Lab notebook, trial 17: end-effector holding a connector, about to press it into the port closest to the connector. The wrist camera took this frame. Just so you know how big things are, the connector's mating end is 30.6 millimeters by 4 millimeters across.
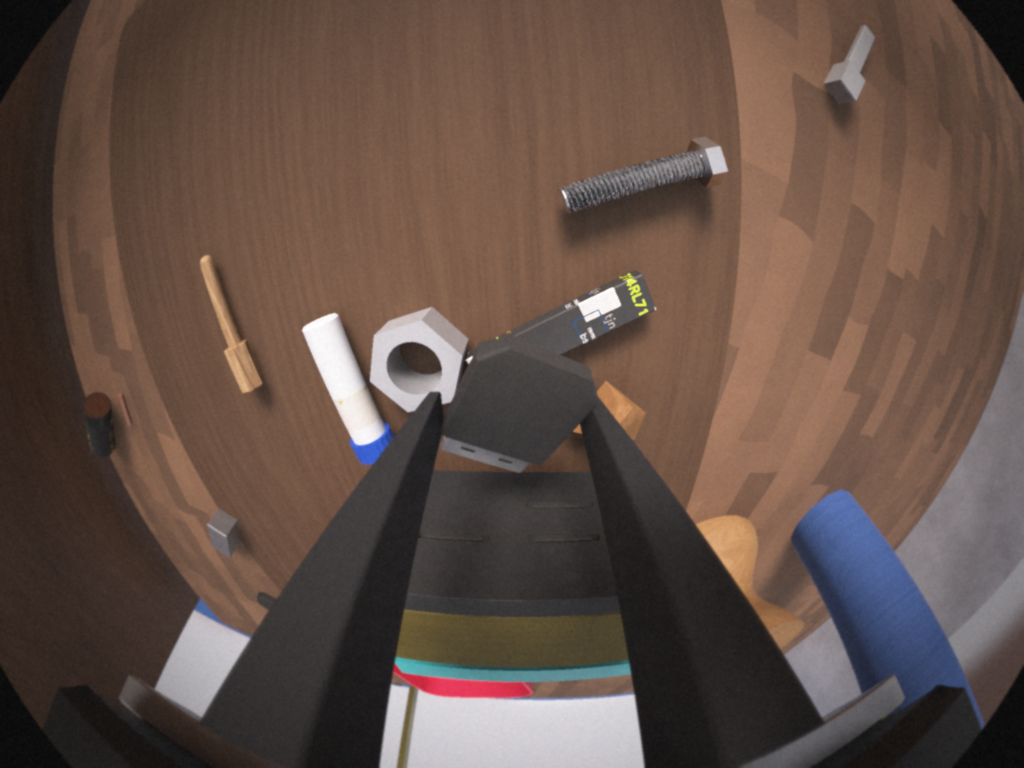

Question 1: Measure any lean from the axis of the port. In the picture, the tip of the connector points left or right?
left
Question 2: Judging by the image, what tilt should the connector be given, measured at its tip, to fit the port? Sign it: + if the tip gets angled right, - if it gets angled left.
20°
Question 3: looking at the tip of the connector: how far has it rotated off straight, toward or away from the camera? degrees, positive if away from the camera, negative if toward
+23°
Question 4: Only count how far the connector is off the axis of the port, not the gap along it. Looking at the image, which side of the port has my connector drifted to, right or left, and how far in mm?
Right, 14.5 mm
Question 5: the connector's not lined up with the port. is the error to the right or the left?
to the right
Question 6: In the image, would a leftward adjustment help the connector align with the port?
Yes
